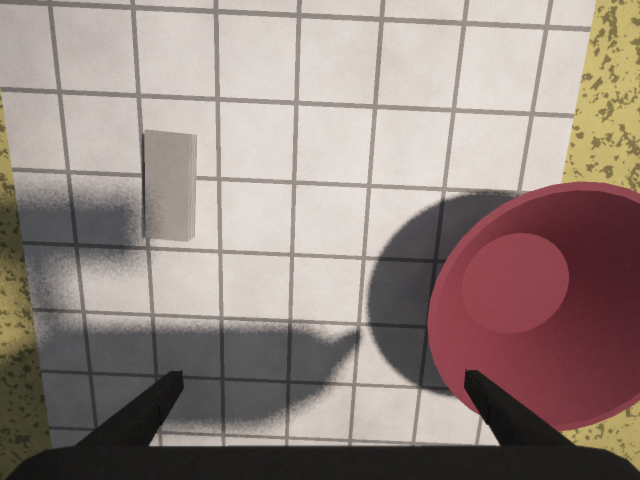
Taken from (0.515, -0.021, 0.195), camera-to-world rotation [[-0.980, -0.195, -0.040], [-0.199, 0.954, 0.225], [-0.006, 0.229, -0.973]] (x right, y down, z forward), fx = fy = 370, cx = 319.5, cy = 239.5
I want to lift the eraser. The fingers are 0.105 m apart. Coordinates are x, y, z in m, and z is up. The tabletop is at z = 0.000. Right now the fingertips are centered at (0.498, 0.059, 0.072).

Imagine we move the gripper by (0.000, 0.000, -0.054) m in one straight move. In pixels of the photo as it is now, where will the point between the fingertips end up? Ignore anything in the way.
(323, 316)

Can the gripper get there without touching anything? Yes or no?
No
